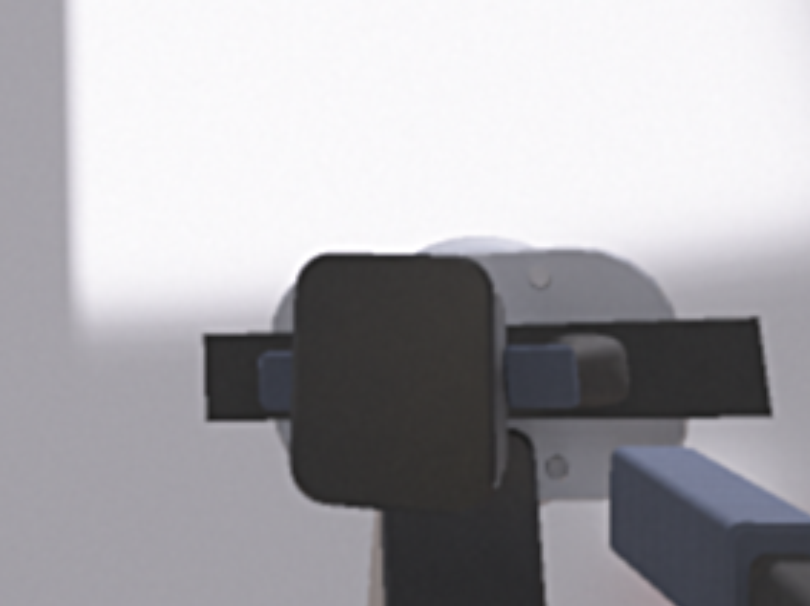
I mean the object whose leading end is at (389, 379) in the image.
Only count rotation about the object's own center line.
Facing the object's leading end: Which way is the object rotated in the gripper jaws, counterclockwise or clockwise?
Clockwise
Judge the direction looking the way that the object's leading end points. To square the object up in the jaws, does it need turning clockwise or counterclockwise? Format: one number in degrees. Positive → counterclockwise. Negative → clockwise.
-4
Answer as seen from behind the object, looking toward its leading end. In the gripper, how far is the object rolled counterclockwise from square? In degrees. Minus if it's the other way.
+4
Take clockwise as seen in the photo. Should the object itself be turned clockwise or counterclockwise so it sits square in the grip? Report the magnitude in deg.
4° counterclockwise
